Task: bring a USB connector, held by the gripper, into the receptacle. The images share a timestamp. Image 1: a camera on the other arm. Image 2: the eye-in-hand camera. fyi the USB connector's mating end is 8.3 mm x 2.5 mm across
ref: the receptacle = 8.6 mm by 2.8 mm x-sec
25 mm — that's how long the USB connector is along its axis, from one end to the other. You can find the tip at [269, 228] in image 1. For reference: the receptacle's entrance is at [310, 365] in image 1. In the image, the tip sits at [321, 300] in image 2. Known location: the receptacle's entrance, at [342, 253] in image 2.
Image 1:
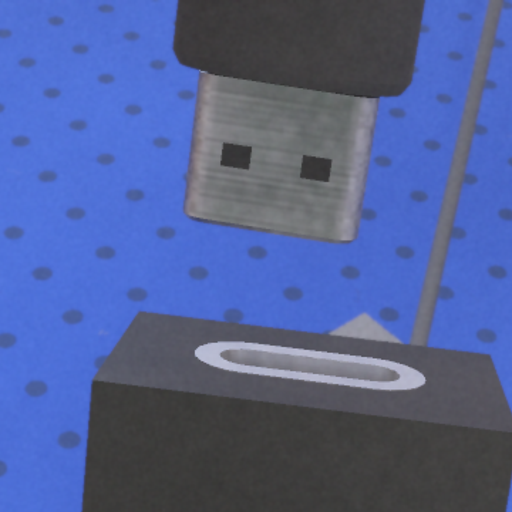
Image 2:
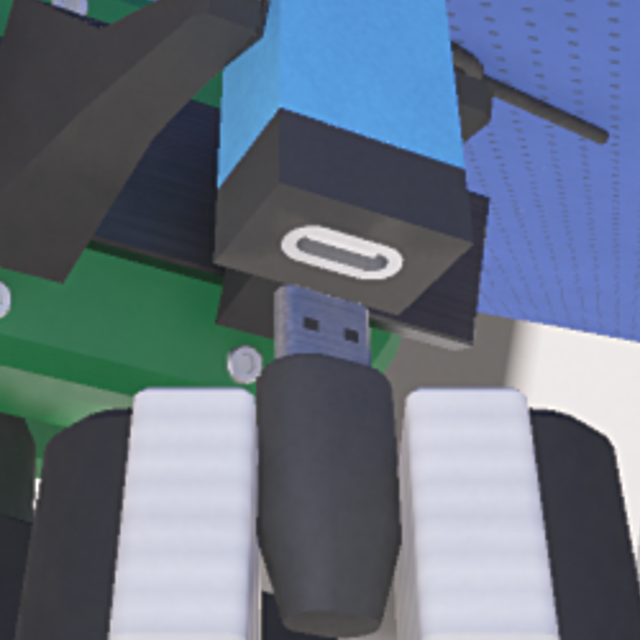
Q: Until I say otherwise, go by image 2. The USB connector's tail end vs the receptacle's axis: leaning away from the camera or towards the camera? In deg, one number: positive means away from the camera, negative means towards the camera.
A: 2

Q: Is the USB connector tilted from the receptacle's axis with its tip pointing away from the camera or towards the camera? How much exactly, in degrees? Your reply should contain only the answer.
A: 2° towards

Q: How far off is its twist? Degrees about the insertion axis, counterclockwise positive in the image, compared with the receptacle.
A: -3

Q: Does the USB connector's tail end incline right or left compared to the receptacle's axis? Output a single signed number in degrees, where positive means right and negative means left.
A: 1

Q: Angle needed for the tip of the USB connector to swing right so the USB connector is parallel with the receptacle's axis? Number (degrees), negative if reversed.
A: 1

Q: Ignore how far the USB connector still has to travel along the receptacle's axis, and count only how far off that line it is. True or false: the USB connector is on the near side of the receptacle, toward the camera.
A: True

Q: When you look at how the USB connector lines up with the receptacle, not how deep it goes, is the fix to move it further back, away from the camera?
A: Yes

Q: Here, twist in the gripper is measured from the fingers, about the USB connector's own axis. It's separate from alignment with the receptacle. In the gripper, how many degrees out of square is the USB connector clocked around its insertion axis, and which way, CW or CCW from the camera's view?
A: 30° CW

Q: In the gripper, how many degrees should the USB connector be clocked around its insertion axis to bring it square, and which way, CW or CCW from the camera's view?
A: 30° CCW
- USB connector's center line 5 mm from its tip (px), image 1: [284, 122]
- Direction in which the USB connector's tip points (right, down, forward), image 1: [-0.14, 0.95, 0.29]
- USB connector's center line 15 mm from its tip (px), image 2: [327, 480]
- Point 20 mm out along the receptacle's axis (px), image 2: [350, 476]
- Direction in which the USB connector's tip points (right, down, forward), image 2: [-0.02, -0.76, 0.65]
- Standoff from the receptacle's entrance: 6 mm
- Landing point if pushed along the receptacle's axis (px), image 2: [320, 238]
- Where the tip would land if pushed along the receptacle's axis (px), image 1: [255, 352]
